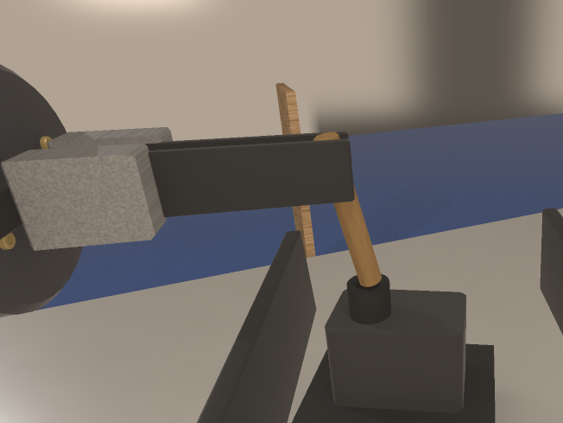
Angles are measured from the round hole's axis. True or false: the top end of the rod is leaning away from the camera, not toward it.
False

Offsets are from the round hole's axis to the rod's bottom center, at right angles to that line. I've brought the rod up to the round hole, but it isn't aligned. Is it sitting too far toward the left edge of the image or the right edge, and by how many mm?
The right edge, 1.2 mm

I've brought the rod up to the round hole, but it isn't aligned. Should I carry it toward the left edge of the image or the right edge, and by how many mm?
The left edge, 1.2 mm

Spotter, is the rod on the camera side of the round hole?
Yes

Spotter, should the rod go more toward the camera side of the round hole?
No

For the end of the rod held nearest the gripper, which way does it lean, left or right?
left

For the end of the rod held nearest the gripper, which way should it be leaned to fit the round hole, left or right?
right
